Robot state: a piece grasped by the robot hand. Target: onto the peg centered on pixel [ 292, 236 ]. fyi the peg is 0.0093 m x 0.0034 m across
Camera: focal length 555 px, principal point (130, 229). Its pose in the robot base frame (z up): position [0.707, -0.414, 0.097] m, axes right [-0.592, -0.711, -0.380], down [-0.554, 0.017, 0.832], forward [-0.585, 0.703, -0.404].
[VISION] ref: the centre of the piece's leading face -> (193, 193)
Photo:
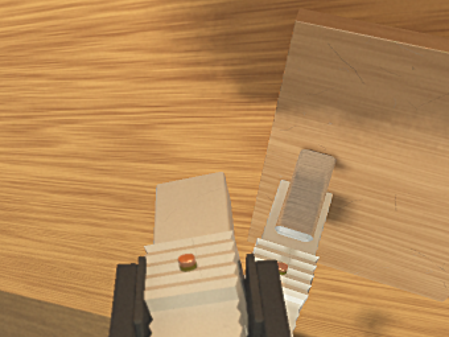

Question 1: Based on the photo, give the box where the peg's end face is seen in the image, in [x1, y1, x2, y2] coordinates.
[277, 231, 308, 241]
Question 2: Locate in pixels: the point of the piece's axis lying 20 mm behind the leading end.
(195, 257)
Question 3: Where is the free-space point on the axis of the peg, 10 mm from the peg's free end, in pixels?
(281, 272)
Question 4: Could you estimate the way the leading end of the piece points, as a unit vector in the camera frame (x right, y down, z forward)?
[0.06, -0.67, 0.74]
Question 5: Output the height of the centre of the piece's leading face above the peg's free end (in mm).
6.5
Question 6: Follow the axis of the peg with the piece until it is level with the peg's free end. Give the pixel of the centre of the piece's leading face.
(203, 169)
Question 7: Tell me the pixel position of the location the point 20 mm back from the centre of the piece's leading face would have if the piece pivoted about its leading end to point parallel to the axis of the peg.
(161, 272)
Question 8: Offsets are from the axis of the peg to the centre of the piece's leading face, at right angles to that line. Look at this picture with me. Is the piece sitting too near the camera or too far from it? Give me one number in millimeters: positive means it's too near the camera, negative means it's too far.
+15.6 mm
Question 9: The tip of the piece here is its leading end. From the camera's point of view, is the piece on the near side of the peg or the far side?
The near side.
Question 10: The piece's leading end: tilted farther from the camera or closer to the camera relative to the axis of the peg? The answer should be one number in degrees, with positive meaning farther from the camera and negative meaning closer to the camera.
23
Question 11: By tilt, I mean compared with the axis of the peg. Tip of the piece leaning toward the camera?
No
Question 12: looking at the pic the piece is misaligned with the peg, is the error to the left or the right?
to the left
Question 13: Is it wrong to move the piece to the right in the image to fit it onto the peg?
No
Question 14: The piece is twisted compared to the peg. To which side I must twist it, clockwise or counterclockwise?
Clockwise
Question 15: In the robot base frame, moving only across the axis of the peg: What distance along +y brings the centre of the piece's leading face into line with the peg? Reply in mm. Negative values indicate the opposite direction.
-9.3
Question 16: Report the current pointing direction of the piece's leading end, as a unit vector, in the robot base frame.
[-0.10, 0.46, -0.88]
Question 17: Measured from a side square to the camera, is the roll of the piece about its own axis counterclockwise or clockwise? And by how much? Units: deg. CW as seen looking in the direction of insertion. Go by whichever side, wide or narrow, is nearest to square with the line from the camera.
11° counterclockwise
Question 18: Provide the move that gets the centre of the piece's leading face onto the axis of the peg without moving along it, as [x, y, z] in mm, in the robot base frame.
[-27.4, -9.3, 0.0]
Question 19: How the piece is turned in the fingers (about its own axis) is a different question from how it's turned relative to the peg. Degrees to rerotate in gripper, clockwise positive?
+11°
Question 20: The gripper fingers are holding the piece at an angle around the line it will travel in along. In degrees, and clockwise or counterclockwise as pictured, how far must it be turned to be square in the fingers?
11 degrees, clockwise
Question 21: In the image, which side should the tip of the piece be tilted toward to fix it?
Right
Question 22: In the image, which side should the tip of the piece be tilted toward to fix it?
Right
